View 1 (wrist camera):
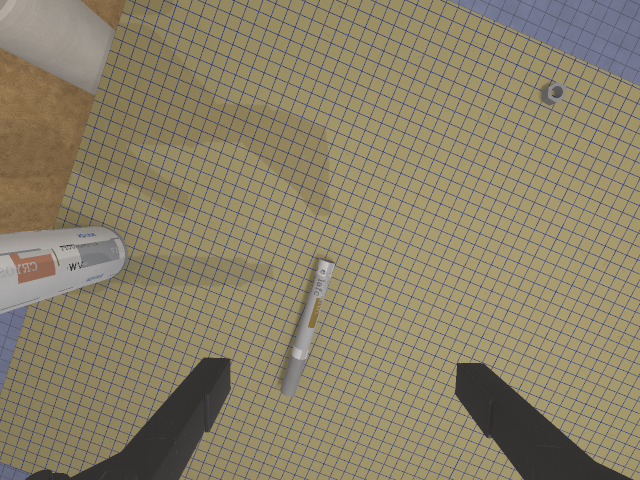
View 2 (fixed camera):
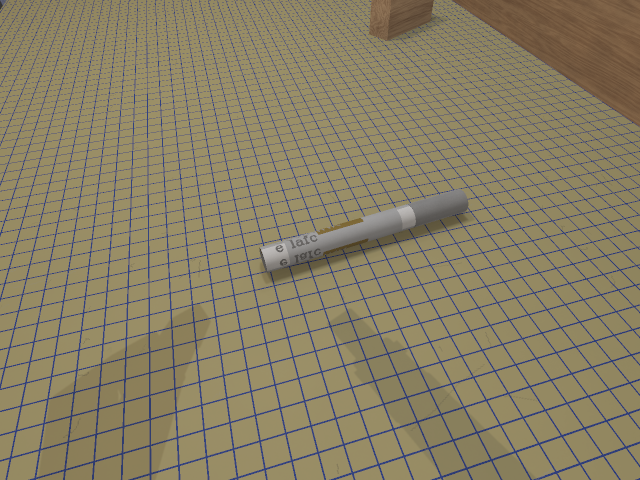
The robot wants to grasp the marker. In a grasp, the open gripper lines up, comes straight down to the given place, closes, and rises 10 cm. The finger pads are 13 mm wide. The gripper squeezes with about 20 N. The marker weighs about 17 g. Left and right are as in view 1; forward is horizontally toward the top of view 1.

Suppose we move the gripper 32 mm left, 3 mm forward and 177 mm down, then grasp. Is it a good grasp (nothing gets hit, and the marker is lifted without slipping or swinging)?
Yes
